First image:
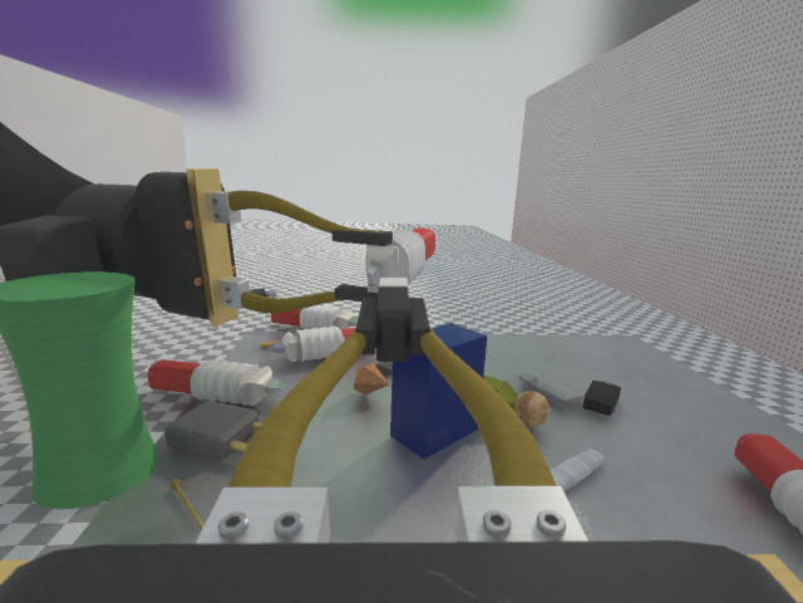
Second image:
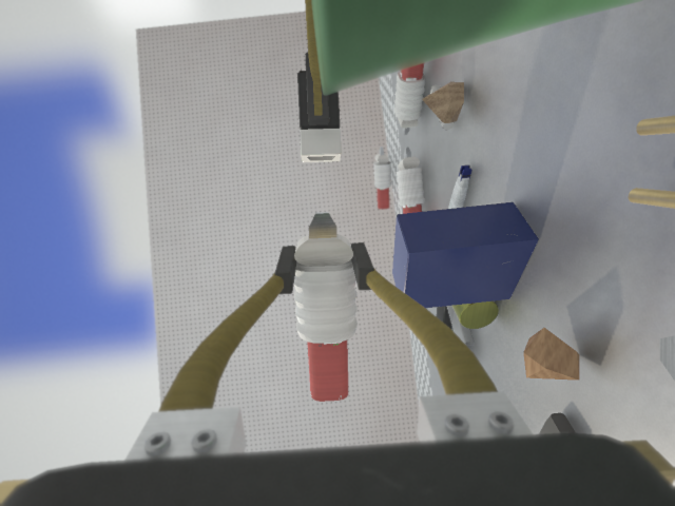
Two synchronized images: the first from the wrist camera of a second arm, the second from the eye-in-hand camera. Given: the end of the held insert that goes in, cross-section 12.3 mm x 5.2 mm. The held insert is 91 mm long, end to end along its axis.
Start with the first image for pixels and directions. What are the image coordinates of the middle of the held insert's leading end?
(370, 278)

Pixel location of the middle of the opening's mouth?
(393, 298)

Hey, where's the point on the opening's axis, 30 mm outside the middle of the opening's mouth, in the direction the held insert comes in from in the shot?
(393, 278)

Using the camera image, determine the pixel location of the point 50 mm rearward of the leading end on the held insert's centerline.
(403, 256)

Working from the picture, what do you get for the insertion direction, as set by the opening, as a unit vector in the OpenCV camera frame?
[0.01, 0.34, -0.94]

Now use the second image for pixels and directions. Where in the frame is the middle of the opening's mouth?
(321, 158)

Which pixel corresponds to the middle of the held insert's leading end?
(322, 212)

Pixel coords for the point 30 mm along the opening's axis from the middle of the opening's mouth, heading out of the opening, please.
(324, 221)

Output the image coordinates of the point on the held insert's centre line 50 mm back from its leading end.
(326, 316)

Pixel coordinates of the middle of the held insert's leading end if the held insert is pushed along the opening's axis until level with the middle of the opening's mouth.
(319, 150)

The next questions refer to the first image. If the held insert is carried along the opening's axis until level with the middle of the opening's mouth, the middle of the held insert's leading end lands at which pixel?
(366, 297)

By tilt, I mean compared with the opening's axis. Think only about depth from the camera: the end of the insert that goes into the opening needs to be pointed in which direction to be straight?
Toward the camera

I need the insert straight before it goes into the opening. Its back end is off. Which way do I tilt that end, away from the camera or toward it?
Away from the camera.

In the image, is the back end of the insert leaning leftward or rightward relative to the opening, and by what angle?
Rightward, 20°

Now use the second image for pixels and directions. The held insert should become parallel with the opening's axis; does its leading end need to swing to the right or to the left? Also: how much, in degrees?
0 degrees

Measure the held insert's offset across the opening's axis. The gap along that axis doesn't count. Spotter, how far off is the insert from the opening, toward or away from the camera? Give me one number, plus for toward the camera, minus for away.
+11.0 mm

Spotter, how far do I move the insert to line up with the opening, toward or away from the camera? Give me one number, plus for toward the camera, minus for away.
-11.0 mm

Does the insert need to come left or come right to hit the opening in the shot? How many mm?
Right, 0.8 mm

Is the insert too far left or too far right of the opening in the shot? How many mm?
Left, 0.8 mm
